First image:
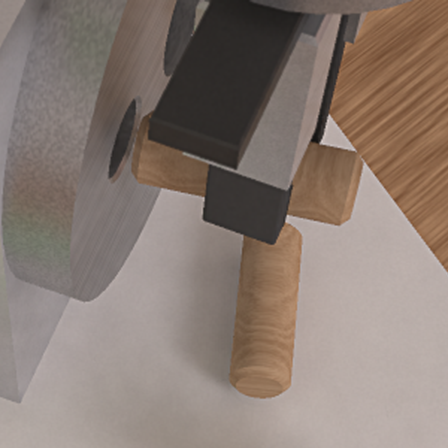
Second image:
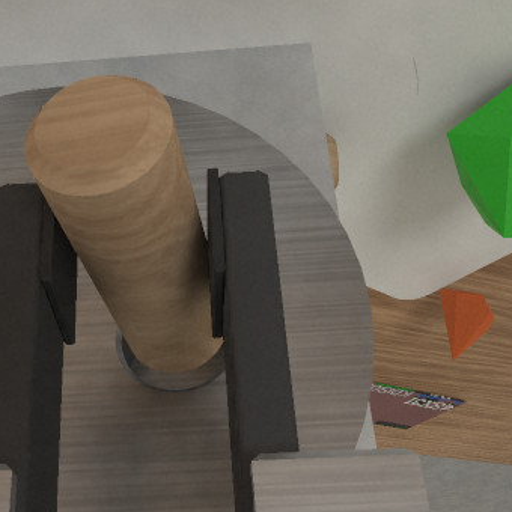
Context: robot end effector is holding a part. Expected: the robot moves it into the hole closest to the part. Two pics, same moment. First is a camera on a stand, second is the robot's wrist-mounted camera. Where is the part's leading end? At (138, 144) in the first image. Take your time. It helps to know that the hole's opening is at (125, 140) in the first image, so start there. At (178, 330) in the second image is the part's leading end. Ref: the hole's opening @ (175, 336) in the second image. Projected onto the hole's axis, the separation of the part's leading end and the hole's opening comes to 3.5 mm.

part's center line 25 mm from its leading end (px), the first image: (244, 167)
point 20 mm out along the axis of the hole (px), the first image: (206, 166)
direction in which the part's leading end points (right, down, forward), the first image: [-0.97, -0.23, 0.12]
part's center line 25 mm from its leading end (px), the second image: (145, 250)
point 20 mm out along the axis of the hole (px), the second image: (167, 276)
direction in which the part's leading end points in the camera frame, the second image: [0.20, 0.45, 0.87]
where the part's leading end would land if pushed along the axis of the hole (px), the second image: (179, 340)
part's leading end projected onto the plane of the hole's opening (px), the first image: (124, 140)

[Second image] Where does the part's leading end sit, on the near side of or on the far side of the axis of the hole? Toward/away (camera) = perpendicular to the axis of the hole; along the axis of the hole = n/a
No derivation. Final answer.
near side

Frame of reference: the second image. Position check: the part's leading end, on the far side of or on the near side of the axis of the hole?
near side

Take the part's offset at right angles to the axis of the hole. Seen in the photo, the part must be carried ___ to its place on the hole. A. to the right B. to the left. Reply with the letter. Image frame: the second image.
B

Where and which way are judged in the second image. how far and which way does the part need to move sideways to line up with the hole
0.6 mm left

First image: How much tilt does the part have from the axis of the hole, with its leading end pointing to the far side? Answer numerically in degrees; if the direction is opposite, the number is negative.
-4

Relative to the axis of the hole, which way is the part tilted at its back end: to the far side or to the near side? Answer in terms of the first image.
far side
